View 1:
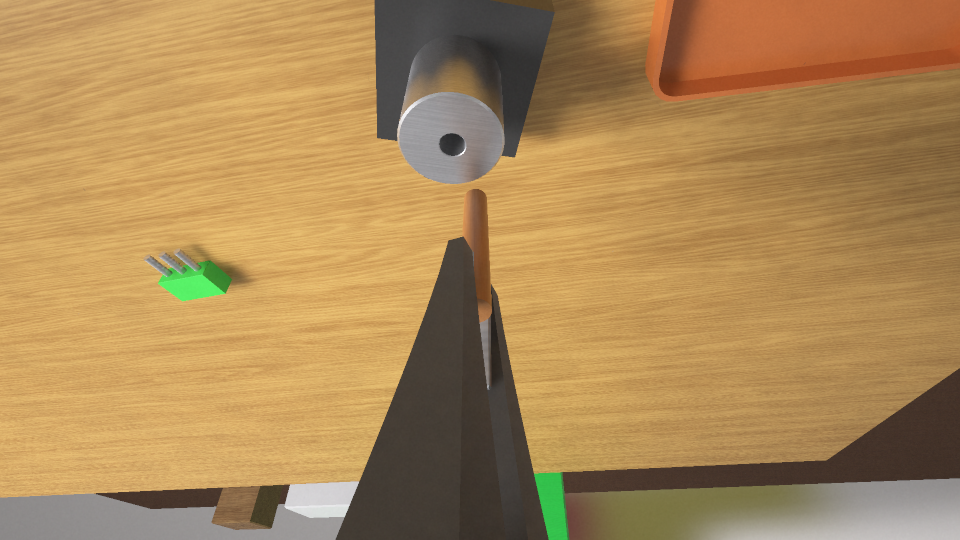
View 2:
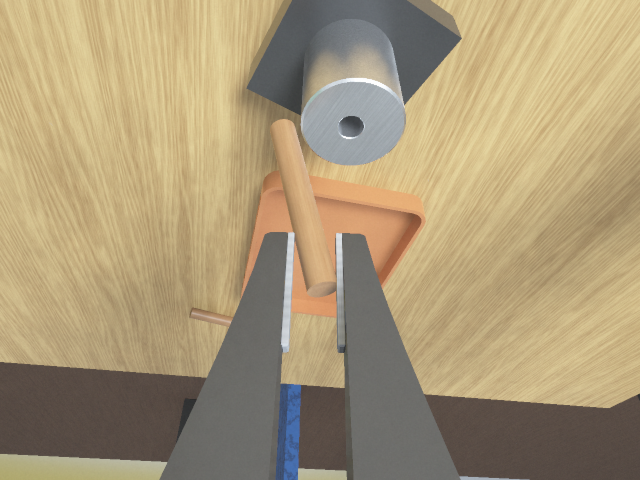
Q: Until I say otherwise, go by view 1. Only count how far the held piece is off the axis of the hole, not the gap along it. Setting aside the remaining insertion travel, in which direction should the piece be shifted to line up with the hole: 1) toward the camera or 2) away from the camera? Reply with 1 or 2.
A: 1
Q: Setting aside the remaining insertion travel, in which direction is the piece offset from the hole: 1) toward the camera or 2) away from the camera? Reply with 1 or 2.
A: 2
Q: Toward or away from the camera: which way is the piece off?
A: Away from the camera
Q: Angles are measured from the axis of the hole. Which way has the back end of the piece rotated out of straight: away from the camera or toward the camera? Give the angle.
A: Toward the camera, 14°
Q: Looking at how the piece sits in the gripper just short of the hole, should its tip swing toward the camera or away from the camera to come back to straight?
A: Its tip should swing 14° toward the camera.
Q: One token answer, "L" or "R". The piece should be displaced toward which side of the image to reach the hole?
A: L
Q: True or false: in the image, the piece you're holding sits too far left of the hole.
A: False
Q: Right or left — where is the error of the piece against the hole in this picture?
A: Right
